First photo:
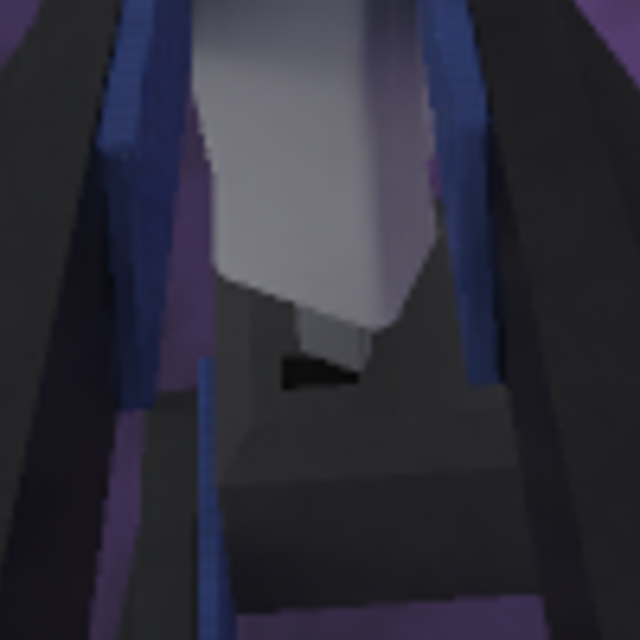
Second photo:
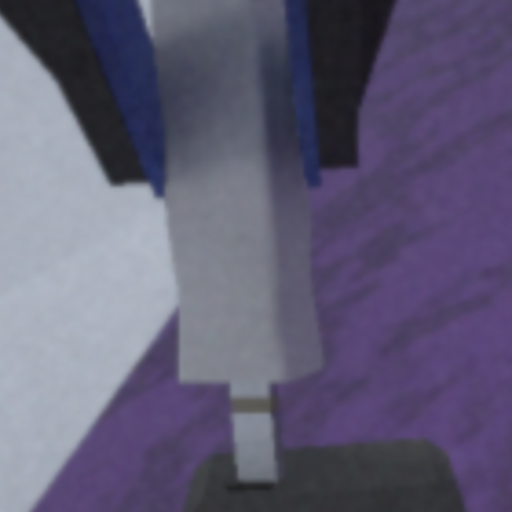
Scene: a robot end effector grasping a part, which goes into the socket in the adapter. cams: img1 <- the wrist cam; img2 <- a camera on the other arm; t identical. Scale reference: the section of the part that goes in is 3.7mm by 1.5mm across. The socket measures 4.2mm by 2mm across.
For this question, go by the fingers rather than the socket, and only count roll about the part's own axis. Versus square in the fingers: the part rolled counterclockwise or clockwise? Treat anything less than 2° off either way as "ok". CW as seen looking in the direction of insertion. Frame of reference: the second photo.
Clockwise
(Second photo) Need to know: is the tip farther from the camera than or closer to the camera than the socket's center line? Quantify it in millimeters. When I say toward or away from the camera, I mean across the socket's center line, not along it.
Farther, 0.8 mm
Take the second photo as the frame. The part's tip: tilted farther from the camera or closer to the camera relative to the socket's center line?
Closer
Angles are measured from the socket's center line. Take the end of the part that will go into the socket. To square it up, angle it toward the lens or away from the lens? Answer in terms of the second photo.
Away from the lens
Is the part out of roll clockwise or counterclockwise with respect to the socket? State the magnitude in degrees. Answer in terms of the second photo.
Clockwise, 27°
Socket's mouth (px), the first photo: (319, 370)
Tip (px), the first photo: (336, 351)
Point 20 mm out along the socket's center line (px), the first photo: (298, 146)
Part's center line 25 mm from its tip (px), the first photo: (306, 28)
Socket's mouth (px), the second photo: (249, 486)
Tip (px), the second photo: (261, 479)
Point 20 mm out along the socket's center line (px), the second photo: (229, 248)
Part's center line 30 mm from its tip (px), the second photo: (230, 119)
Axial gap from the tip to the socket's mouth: 0.3 mm
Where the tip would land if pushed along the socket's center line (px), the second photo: (262, 482)
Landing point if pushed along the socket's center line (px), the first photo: (336, 354)
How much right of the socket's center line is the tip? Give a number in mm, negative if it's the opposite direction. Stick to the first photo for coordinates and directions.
1.0
